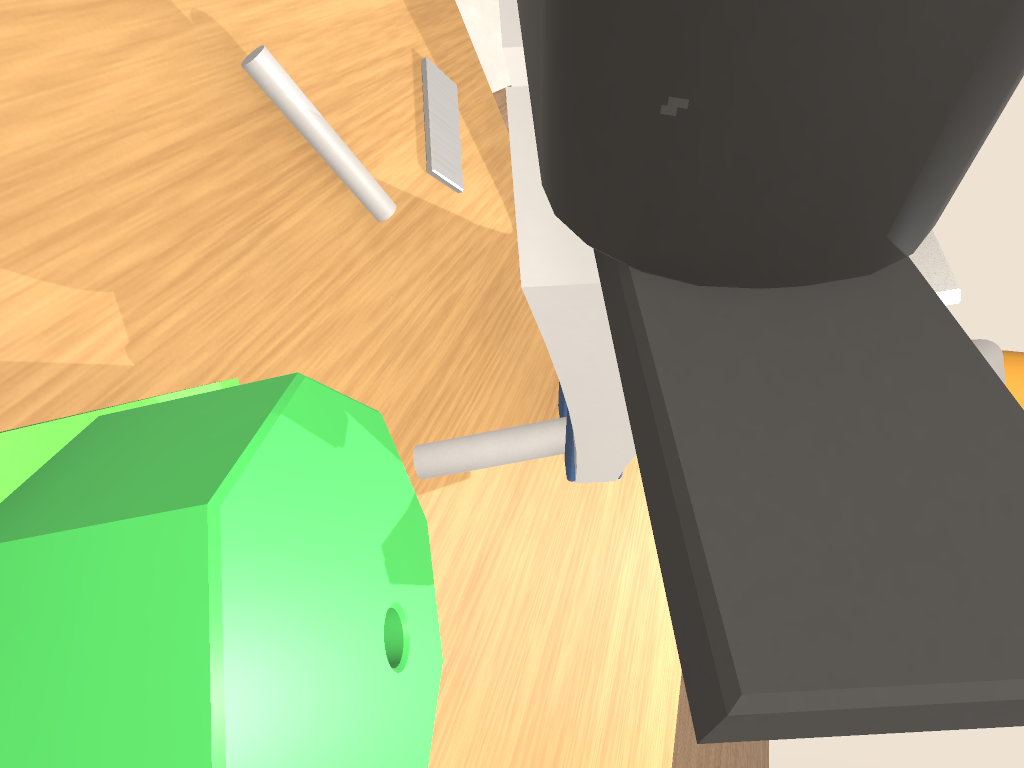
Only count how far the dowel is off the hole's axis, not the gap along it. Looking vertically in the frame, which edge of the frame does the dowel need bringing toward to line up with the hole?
The bottom edge
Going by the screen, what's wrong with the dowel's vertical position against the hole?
It's high
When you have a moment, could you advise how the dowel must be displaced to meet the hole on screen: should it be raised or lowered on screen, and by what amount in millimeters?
Lowered, 30 mm
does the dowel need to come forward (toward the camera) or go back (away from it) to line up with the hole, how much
forward, 22 mm
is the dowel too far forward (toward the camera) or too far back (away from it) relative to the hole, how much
too far back, 22 mm
